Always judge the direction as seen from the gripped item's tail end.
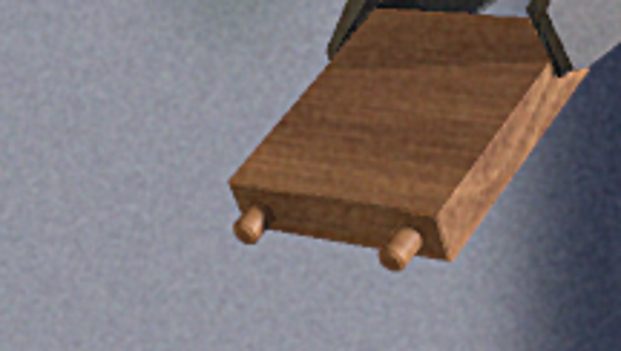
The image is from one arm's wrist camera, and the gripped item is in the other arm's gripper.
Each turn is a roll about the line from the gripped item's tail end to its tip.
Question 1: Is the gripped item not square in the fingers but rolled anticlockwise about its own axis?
Yes
